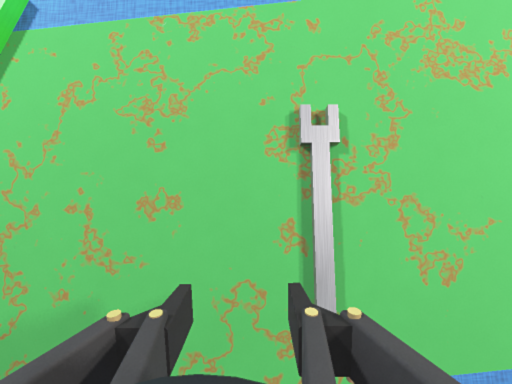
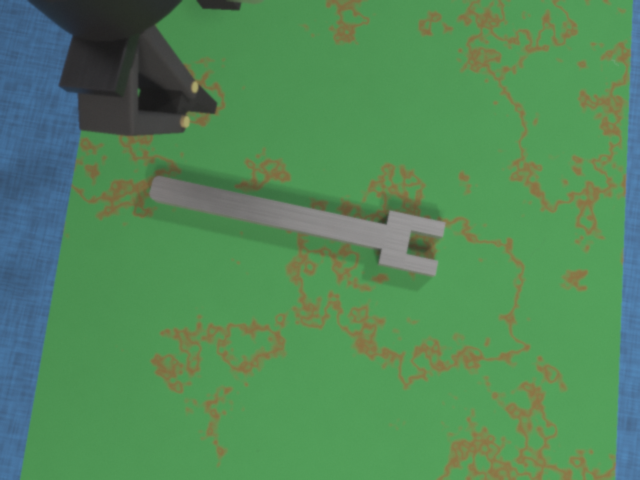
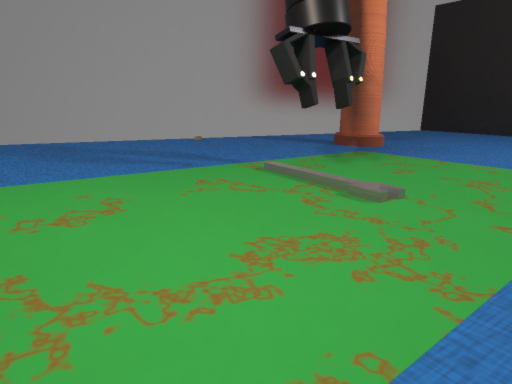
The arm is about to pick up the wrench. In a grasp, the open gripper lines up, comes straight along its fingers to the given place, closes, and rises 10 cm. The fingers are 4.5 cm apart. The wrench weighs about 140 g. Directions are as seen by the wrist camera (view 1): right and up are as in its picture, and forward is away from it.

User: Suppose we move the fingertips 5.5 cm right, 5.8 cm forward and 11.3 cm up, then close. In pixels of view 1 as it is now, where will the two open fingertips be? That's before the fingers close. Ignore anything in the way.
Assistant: (291, 106) and (356, 104)

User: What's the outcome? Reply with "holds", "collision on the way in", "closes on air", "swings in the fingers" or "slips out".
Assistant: closes on air

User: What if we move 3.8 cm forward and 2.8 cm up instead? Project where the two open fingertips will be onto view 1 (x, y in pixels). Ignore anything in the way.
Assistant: (208, 231) and (281, 230)

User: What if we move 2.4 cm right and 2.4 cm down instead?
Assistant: (242, 353) and (338, 352)

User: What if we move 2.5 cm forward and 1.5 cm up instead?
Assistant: (203, 256) and (282, 255)

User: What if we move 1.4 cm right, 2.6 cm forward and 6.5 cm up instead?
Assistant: (229, 170) and (307, 168)

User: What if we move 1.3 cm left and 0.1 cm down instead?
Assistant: (164, 306) and (260, 305)

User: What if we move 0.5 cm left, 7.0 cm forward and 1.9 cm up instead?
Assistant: (208, 237) and (268, 236)

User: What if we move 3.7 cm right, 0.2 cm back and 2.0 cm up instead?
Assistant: (271, 262) and (369, 260)
